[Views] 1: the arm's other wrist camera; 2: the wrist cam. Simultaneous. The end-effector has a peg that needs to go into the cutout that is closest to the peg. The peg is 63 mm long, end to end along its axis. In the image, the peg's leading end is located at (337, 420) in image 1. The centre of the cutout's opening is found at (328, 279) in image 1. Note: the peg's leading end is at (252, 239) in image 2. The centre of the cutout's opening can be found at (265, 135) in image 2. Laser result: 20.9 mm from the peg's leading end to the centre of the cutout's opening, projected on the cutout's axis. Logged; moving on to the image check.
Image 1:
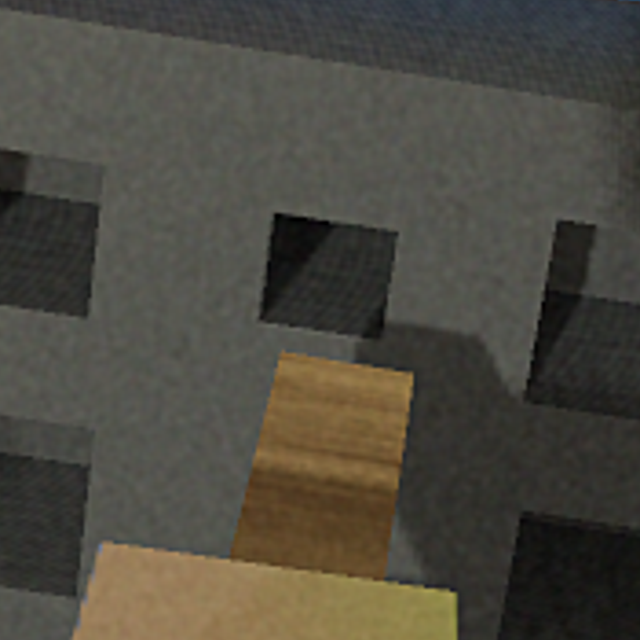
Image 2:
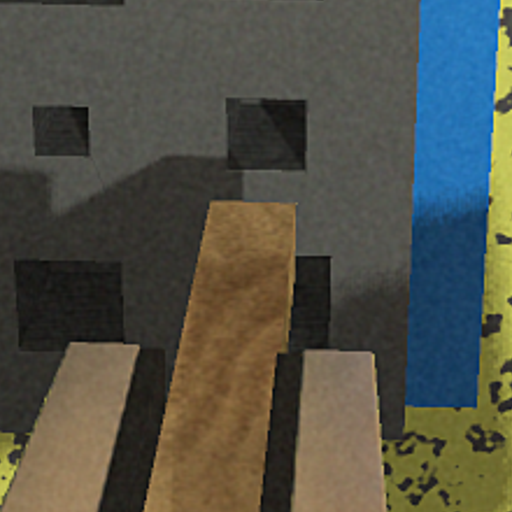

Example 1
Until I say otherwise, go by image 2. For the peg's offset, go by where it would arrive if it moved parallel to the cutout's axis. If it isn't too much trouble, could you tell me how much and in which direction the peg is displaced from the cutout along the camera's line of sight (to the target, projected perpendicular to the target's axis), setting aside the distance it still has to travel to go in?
3.0 mm away from the camera

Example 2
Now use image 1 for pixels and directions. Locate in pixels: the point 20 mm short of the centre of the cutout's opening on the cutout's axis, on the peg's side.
(299, 408)

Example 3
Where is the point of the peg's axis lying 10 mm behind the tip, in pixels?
(322, 496)

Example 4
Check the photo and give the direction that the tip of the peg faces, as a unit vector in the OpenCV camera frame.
[0.03, -0.34, 0.94]

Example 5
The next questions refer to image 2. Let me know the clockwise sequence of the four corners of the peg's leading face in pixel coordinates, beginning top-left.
(210, 200), (296, 203), (294, 277), (210, 274)

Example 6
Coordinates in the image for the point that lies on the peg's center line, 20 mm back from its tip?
(237, 338)

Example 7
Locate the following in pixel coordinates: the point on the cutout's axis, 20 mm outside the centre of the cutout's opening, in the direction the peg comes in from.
(253, 213)

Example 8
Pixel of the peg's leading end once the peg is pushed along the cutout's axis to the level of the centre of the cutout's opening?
(266, 156)

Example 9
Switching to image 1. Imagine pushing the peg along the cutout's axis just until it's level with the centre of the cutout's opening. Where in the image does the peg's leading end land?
(363, 284)
